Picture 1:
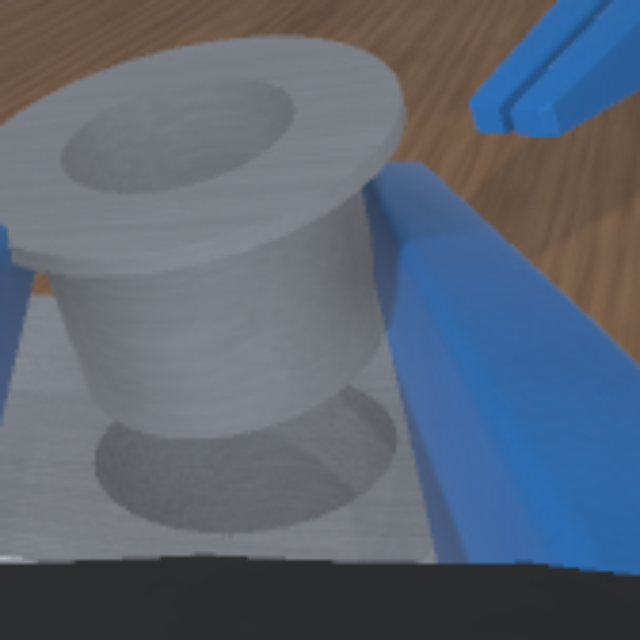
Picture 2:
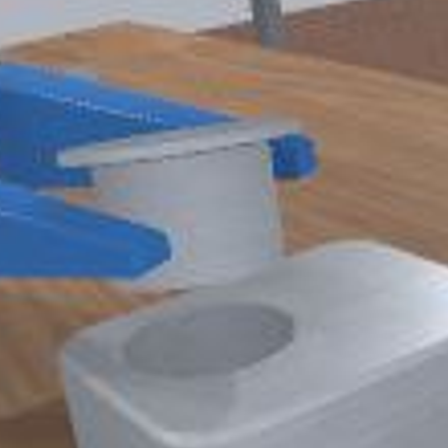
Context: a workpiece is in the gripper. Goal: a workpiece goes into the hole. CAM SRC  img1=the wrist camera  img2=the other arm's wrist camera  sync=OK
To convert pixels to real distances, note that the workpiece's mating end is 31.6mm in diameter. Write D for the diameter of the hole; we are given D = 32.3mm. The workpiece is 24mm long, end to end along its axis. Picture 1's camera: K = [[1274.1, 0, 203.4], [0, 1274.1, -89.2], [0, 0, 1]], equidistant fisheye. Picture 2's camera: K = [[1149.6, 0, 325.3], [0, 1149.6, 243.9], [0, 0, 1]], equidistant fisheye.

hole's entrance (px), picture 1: [245, 445]
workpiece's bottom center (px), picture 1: [233, 337]
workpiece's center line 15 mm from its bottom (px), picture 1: [199, 215]
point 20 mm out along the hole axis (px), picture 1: [227, 279]
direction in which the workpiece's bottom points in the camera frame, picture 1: [0.23, 0.94, 0.27]
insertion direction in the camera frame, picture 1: [0.10, 0.98, 0.15]
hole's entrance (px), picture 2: [208, 338]
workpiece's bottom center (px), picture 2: [197, 270]
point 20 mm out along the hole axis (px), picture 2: [191, 234]
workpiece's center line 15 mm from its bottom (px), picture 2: [184, 187]
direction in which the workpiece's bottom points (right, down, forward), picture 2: [0.13, 0.98, 0.16]
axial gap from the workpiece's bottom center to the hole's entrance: 13 mm
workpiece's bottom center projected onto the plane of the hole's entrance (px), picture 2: [208, 338]
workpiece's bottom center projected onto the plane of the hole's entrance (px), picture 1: [244, 445]
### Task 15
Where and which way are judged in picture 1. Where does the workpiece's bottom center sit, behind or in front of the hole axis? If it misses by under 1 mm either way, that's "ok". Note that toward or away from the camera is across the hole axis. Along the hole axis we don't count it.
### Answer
ok
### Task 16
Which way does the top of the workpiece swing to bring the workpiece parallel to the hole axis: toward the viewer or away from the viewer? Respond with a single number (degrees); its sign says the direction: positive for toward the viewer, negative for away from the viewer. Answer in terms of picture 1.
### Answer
-7
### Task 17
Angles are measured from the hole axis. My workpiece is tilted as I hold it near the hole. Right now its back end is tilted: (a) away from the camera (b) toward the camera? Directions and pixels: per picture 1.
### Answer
b
